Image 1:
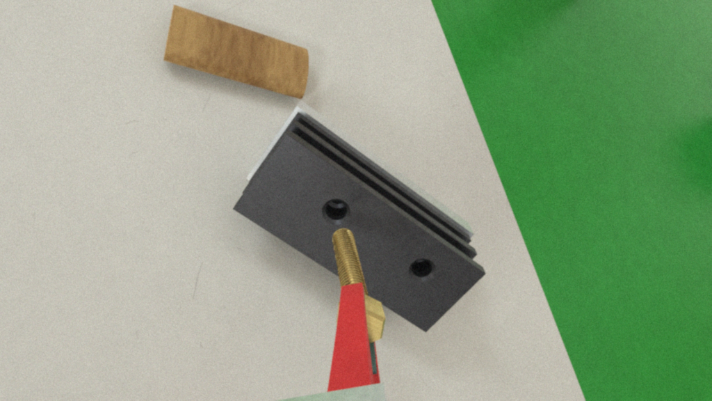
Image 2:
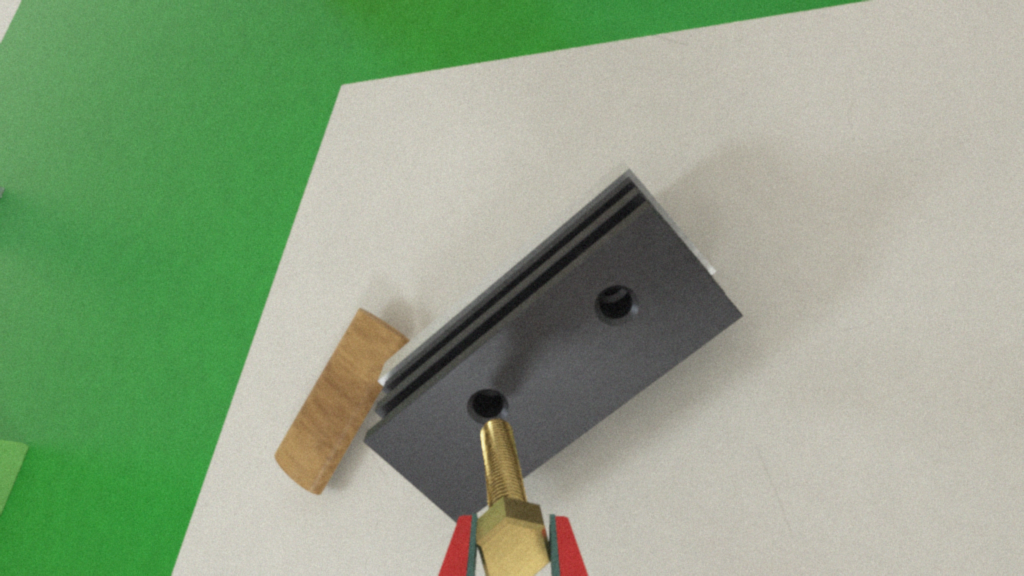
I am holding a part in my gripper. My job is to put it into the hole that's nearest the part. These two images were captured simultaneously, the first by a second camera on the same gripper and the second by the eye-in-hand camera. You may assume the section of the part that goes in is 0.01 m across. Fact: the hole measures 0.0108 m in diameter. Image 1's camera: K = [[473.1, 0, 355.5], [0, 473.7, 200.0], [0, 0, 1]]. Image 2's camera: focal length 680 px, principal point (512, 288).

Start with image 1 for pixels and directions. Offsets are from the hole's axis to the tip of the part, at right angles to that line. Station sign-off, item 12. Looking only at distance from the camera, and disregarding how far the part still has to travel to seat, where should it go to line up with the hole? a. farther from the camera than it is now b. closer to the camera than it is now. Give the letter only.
b
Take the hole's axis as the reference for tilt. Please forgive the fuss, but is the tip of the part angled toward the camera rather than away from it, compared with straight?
Yes
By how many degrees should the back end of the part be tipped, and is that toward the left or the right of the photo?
9°, toward the left.
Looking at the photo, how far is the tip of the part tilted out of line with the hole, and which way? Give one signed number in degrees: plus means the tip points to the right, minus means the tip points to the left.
-9°
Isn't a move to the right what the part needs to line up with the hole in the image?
No
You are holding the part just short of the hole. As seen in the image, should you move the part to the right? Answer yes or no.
No
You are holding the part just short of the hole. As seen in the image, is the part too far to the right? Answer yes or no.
Yes
